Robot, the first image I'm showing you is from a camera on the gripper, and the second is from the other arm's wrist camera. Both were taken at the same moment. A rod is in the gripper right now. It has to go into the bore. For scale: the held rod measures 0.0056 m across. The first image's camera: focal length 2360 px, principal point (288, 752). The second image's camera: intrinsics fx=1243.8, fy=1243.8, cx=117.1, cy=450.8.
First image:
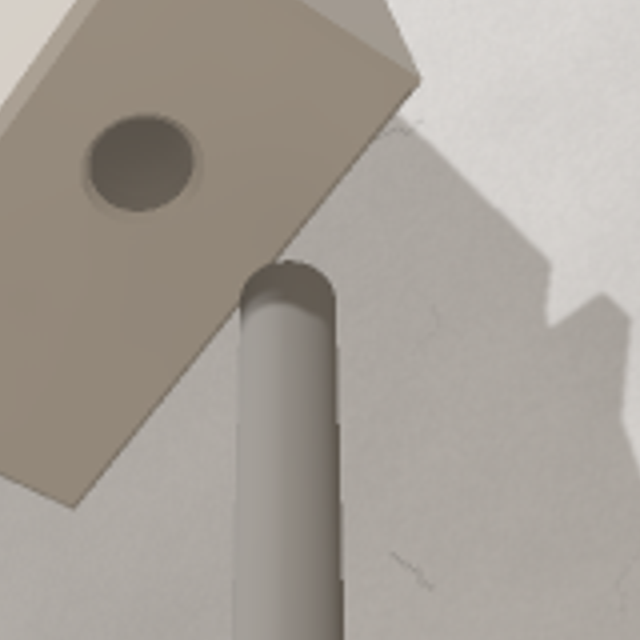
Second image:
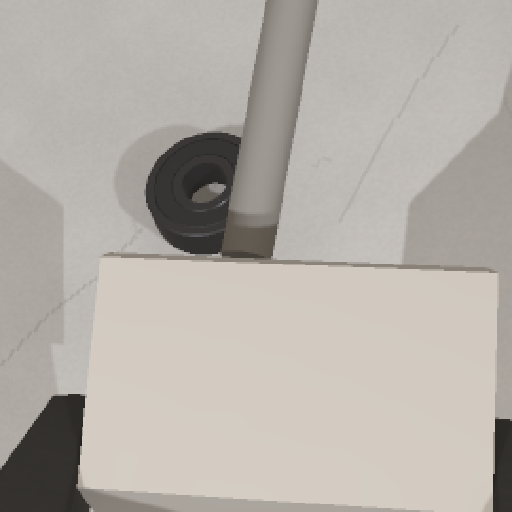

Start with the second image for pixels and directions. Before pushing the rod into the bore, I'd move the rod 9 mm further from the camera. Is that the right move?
No. That move goes the wrong way. Tilt the rod's rear end 6.0 degrees to the left and 9.1 degrees further from the camera, pivoting on its tip. Shift the rod 9 mm nearer to the camera. Then guide it straight in.
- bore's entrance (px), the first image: (143, 170)
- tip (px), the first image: (287, 301)
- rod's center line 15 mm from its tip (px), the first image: (287, 457)
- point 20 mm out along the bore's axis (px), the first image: (198, 366)
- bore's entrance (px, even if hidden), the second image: (242, 289)
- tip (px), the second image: (245, 258)
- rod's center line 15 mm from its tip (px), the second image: (269, 125)
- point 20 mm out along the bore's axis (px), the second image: (255, 109)
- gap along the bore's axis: 7 mm
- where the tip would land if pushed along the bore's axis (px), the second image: (241, 319)
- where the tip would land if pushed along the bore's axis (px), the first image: (265, 236)
